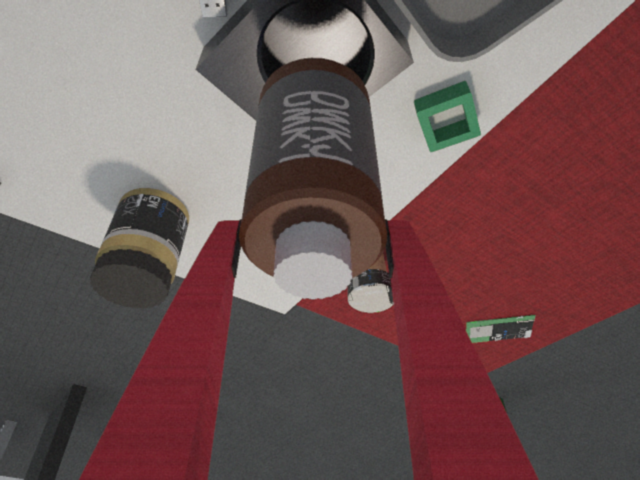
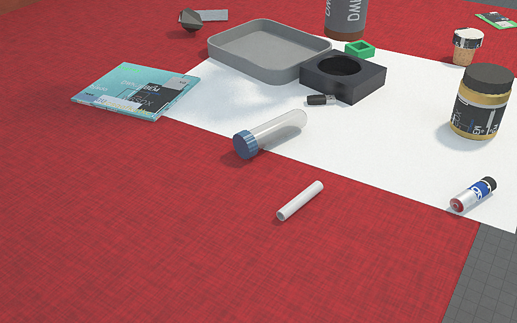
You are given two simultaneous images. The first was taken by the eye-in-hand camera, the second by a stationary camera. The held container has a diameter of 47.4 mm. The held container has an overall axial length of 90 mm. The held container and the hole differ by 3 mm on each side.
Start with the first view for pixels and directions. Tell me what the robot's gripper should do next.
It's lined up and straight, so guide it straight in.
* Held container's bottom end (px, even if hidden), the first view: (314, 107)
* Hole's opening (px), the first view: (315, 59)
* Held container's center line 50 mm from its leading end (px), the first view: (313, 186)
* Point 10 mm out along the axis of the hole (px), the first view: (315, 69)
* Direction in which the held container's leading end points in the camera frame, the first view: [0.00, -0.76, 0.65]
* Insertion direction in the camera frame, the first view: [0.00, -0.74, 0.67]
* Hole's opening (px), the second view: (339, 65)
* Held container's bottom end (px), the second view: (343, 34)
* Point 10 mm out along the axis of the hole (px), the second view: (340, 57)
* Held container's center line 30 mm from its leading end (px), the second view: (346, 9)
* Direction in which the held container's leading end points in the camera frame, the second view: [0.00, 0.79, 0.61]
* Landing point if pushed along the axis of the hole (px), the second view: (340, 65)
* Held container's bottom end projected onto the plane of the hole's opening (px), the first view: (315, 61)
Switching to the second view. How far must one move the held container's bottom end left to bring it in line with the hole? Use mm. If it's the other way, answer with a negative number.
1
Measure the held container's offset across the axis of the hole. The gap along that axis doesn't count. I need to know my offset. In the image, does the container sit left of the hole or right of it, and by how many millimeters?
Right of it, 1 mm
